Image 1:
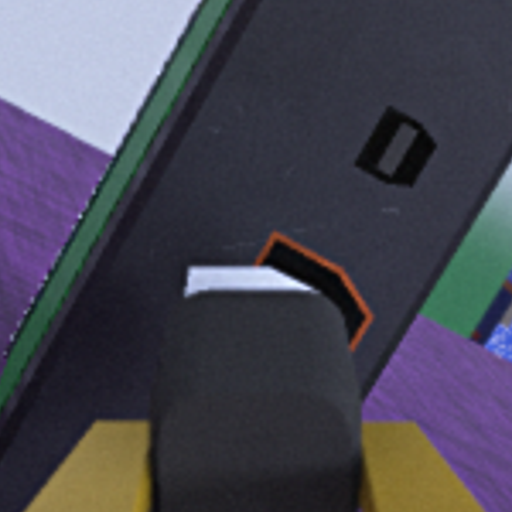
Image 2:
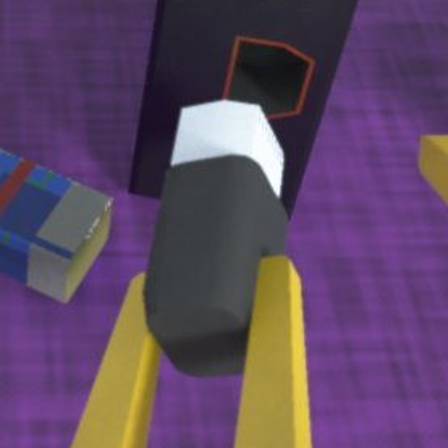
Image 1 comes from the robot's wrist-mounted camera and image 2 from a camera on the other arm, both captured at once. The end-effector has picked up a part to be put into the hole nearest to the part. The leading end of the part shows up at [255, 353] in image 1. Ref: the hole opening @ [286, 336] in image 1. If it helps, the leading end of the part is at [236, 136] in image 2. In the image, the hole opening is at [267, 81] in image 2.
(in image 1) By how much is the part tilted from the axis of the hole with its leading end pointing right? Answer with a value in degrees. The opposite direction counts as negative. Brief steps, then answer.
Leading end at [255, 353]
30 mm back along its center line: [255, 432]
If it were straight, that would be at [267, 433]
The difference has a component of 12.2 px left
At about 10.18 px/mm, that's 12.2 / 10.18 = 1.2 mm
Its back end leans asin(1.2 / 30) = 2° that way, so its leading end points right
So: +2
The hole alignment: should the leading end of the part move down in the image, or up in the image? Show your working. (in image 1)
Leading end at [255, 353], hole at [286, 336]
Gap along the axis ≈ 17.6 mm
Pushed straight in, it lands at [249, 316]
Its miss has a component of 21.0 px up in the image
Scale that way ≈ 7.66 px/mm
Offset = 21.0 / 7.66 = 2.7 mm
So: down
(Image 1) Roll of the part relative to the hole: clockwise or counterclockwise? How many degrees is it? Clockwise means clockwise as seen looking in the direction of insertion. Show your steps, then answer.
Across its leading end, its midline runs from [191, 353] to [319, 353]
Matched to the hole, that would run from [199, 321] to [310, 383]
So it's rolled about 30° counterclockwise
So: counterclockwise, 30 degrees
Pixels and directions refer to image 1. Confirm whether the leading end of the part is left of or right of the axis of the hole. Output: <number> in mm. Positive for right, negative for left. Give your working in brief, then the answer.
Leading end at [255, 353], hole at [286, 336]
Gap along the axis ≈ 17.6 mm
Pushed straight in, it lands at [249, 316]
Its miss has a component of 36.9 px left
Scale that way ≈ 7.89 px/mm
Offset = 36.9 / 7.89 = 4.7 mm
So: -4.7
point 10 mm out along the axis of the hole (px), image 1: [291, 357]
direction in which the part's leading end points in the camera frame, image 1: [0.00, -0.26, 0.97]
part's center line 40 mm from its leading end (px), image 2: [211, 298]
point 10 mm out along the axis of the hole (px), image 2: [264, 114]
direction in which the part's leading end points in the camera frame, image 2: [0.22, -0.69, 0.70]
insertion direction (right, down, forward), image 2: [0.18, -0.68, 0.71]
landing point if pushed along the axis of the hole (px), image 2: [241, 77]
